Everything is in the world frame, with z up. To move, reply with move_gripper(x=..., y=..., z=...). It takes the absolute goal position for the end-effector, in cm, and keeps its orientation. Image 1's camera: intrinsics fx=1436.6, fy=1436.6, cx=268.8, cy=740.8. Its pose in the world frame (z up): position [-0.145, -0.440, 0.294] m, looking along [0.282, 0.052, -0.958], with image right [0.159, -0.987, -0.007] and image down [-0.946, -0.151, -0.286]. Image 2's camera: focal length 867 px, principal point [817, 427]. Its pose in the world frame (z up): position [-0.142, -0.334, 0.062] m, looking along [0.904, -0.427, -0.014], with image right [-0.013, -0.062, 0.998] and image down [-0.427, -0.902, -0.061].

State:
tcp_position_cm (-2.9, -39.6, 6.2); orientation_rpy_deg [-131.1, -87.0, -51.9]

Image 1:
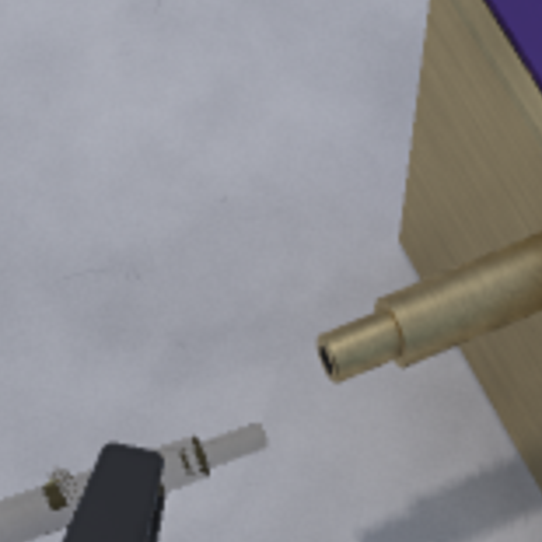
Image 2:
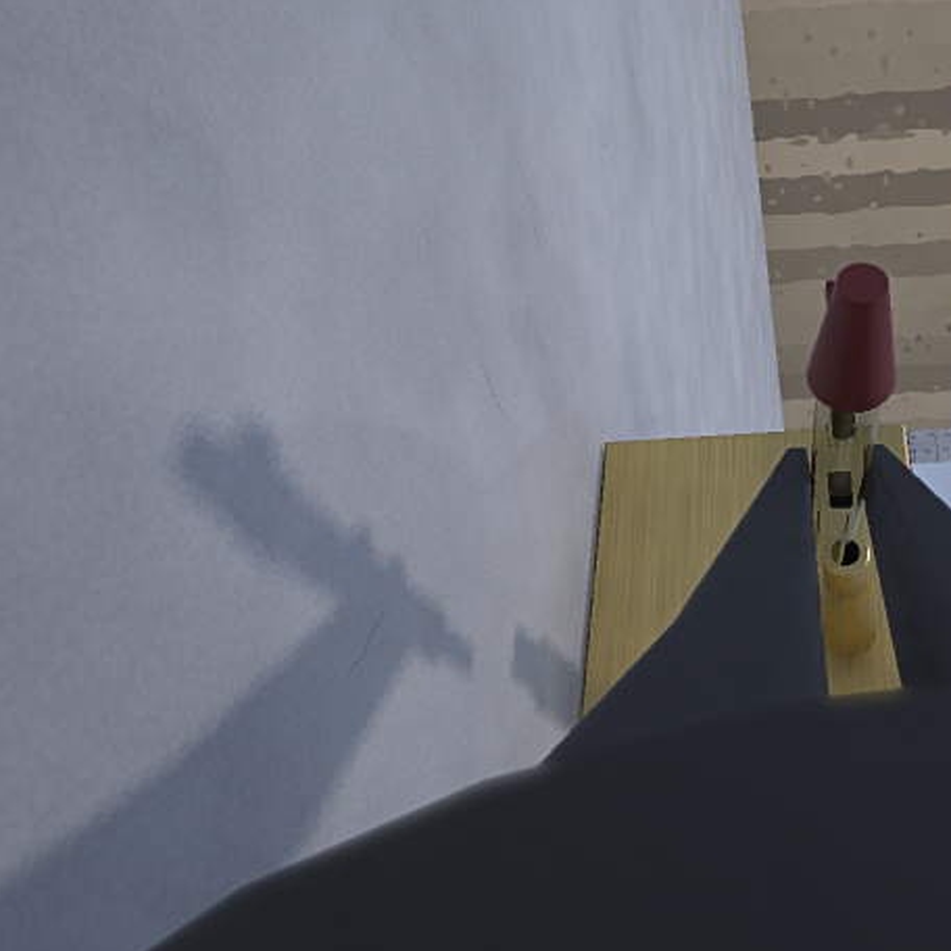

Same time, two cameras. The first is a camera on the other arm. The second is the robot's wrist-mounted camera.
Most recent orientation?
[-131.1, -87.0, -51.9]

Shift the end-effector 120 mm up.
move_gripper(x=-2.9, y=-39.6, z=18.2)
